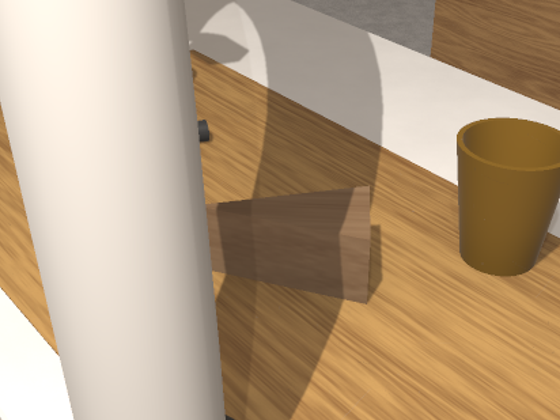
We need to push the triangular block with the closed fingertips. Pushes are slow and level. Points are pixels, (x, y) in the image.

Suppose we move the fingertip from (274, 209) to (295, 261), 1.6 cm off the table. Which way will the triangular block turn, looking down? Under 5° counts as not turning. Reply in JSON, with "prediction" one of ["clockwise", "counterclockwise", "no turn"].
{"prediction": "counterclockwise"}
